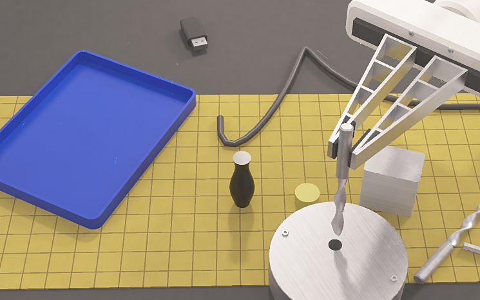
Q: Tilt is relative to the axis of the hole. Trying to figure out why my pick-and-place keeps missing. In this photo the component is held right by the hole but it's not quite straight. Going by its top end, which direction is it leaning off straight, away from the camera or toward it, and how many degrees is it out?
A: Away from the camera, 11°

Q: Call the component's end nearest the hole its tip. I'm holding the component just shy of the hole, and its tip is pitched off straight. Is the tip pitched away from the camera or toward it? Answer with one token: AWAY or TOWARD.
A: TOWARD

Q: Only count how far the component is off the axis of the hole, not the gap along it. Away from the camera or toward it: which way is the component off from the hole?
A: away

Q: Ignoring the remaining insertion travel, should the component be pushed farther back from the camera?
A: No.
